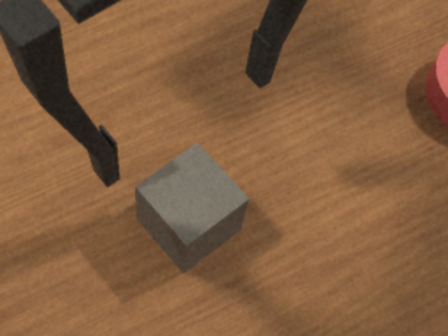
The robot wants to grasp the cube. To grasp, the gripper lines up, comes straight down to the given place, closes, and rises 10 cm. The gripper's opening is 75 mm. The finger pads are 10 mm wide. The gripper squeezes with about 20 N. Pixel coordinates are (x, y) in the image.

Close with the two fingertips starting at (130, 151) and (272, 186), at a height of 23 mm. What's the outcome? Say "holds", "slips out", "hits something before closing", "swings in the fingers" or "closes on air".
slips out
